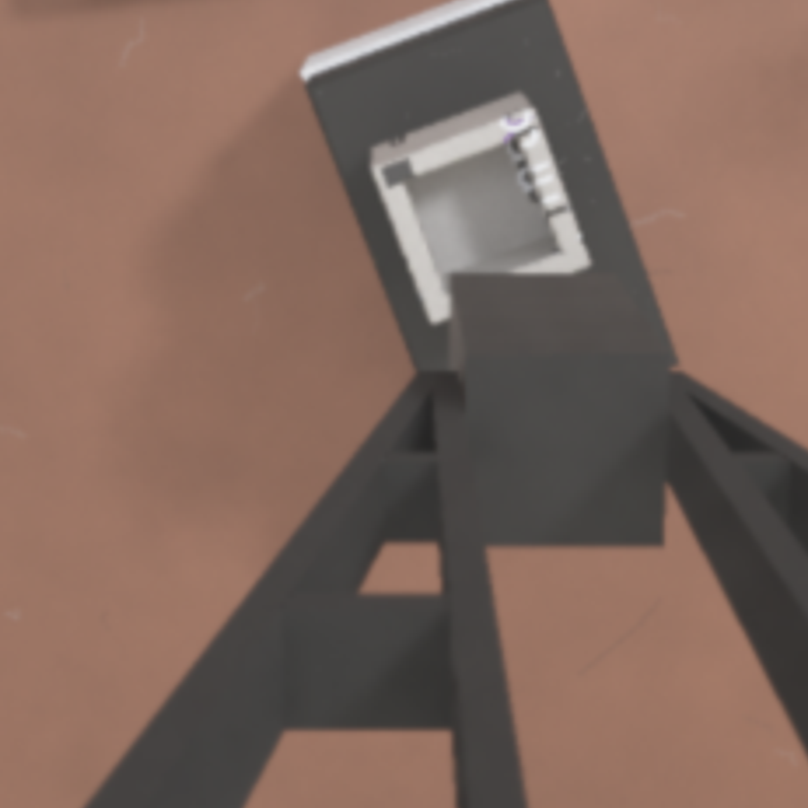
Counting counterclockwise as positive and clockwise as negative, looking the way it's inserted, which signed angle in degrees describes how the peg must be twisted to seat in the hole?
21°
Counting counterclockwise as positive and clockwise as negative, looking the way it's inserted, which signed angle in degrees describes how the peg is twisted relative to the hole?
-21°
